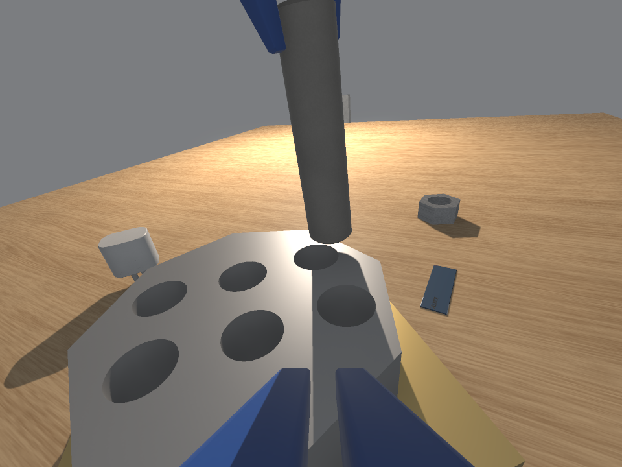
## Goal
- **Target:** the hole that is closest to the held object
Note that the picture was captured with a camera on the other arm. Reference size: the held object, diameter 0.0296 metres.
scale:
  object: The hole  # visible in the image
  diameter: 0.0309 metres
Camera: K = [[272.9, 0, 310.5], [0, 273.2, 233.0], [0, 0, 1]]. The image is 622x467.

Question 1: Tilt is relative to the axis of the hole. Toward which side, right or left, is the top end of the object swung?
left

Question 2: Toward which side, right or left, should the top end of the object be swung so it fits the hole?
right

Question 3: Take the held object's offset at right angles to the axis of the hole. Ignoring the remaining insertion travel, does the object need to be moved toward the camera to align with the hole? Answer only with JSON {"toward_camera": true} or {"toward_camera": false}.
{"toward_camera": true}

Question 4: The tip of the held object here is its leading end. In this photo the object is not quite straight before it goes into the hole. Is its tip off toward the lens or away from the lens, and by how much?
Away from the lens, 2°

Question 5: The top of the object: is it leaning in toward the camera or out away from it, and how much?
In toward the camera, 2 degrees

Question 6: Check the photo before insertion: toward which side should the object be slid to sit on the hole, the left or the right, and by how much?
The left, 11.5 mm

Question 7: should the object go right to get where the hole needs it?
no

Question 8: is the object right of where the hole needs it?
yes
